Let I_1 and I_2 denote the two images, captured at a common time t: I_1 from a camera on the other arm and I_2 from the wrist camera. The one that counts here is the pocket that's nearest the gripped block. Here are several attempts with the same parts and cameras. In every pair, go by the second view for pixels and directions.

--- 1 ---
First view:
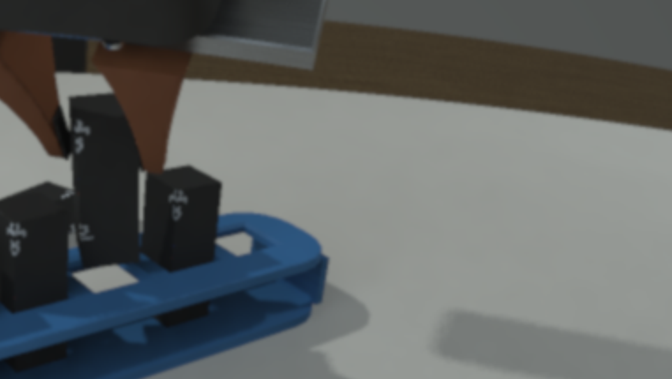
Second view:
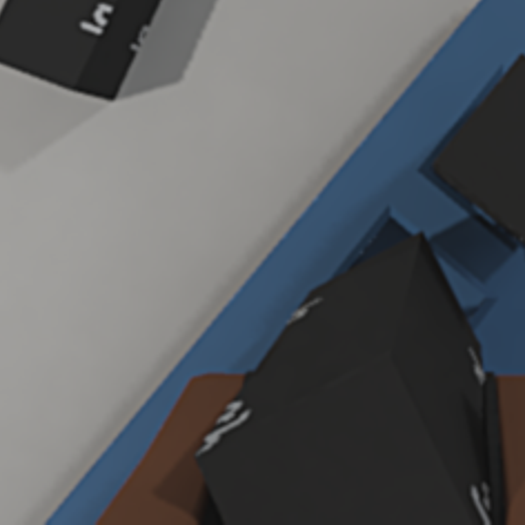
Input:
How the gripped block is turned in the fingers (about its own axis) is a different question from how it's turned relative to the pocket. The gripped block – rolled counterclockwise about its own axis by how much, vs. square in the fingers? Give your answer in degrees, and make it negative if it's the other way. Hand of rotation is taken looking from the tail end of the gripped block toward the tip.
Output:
28

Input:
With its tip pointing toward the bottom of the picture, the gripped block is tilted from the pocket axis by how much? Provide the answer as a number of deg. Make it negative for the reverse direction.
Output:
-8

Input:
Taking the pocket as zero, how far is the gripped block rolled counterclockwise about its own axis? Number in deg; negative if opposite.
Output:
-23

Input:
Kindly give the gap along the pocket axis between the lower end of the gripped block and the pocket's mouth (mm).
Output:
6.6

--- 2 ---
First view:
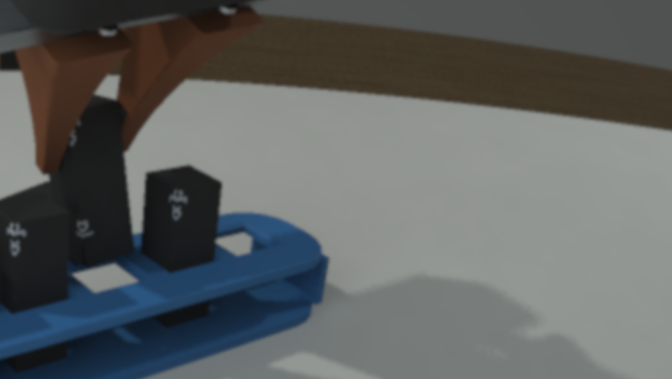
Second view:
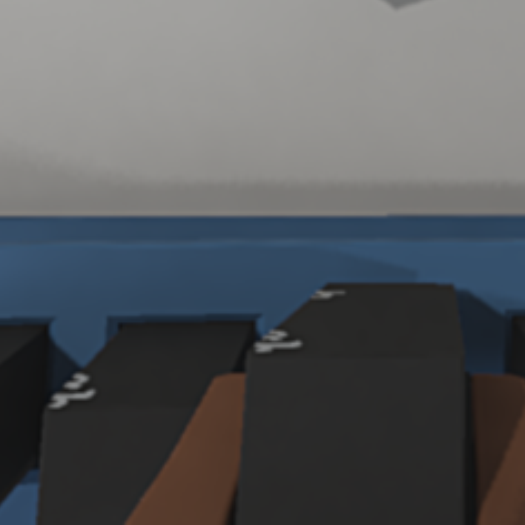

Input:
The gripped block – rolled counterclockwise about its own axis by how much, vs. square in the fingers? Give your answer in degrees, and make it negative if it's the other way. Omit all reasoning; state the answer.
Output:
0

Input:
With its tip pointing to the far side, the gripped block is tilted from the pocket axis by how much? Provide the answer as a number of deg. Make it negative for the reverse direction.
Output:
8

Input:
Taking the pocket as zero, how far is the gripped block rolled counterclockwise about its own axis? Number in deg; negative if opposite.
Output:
0

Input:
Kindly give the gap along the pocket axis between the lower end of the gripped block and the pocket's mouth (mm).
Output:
3.5

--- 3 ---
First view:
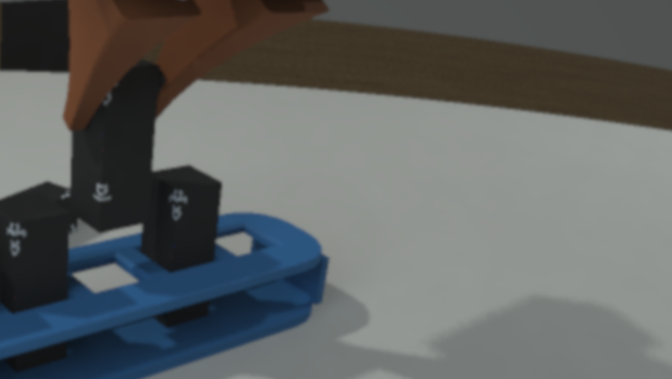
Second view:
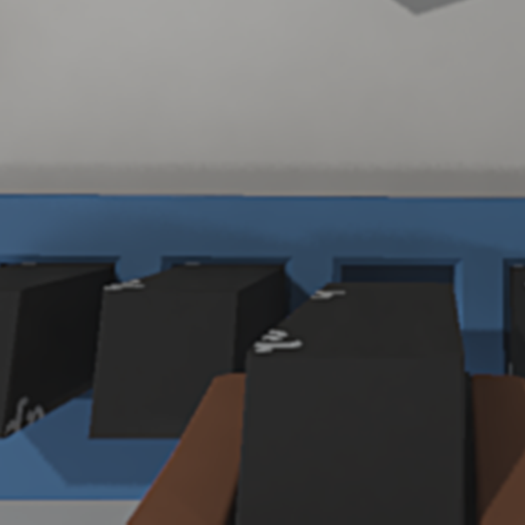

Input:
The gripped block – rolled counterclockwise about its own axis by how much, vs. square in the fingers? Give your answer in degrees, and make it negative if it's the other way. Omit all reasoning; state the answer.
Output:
0

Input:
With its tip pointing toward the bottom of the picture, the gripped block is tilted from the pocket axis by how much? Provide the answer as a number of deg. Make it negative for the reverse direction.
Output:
0

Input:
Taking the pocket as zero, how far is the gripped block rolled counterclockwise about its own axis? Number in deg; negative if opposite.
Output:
0

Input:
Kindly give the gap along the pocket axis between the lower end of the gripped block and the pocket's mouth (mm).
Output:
17.2

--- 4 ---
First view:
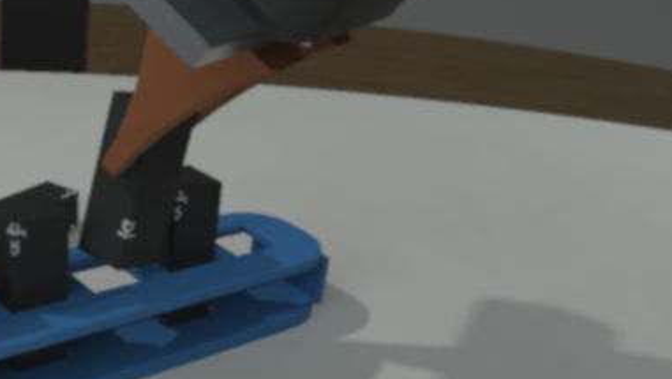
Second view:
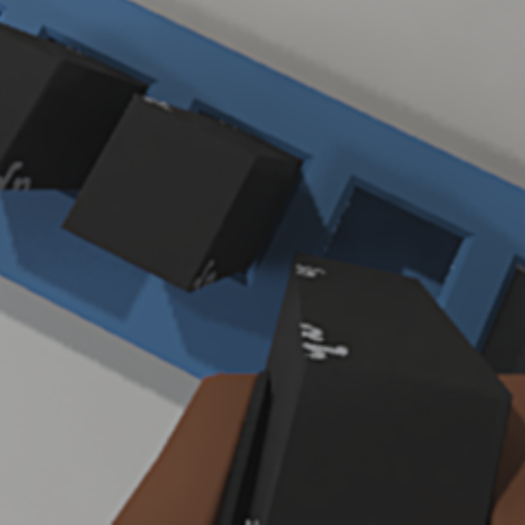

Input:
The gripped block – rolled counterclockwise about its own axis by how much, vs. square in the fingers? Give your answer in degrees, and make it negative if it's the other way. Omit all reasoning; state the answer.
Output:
-13

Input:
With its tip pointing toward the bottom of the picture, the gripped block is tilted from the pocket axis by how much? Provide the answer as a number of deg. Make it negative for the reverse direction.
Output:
-5

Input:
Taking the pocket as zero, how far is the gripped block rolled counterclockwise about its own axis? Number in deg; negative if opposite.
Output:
12

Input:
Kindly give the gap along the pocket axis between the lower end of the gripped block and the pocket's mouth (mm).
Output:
8.4

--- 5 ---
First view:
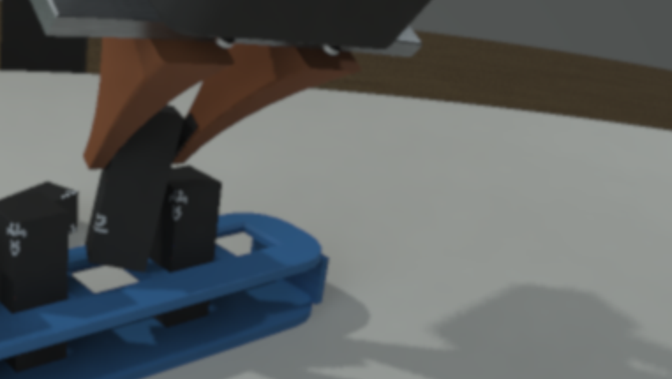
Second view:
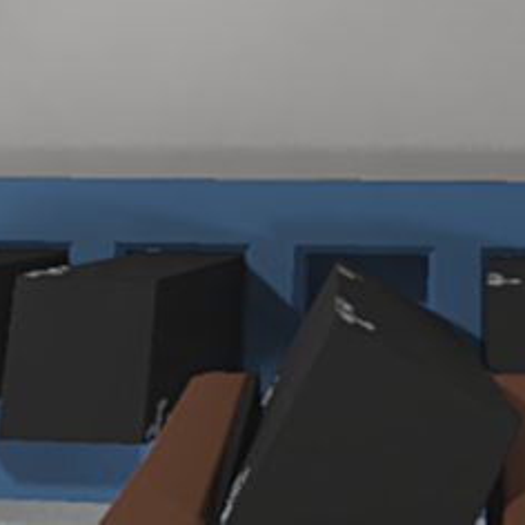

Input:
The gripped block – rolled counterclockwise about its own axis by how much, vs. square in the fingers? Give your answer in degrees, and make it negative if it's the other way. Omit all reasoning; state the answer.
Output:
-28

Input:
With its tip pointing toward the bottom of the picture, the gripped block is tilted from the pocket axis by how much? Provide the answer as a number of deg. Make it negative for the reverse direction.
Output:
0

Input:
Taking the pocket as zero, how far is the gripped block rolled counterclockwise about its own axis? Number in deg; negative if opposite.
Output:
-28

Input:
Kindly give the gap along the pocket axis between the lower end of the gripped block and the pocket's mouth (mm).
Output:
5.1

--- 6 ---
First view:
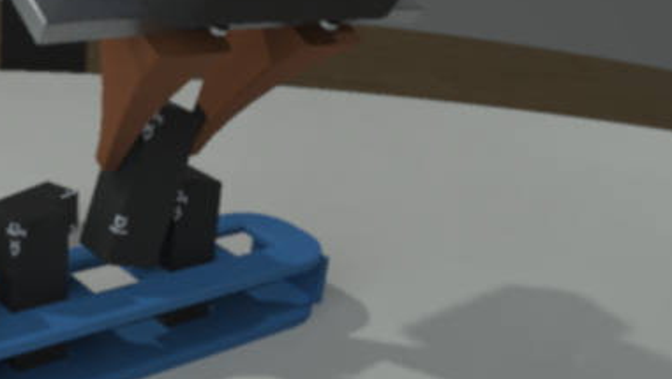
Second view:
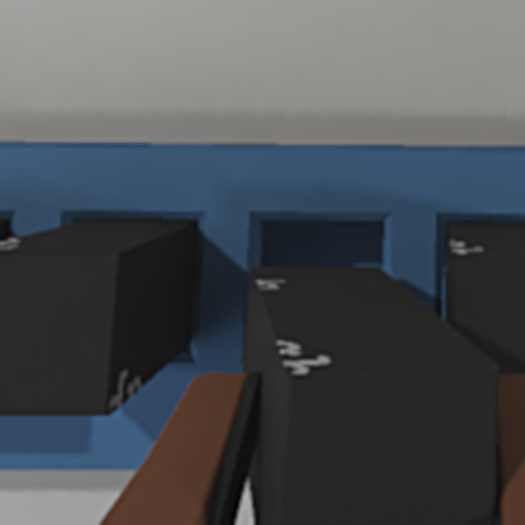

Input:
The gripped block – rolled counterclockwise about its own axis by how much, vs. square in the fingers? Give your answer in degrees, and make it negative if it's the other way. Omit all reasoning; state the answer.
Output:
-2

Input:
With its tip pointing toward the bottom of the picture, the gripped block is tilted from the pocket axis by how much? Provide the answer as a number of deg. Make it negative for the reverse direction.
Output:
-1

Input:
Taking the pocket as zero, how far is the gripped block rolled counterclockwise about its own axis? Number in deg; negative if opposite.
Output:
-2

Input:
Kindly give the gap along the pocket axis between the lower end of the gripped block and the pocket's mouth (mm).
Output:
6.9
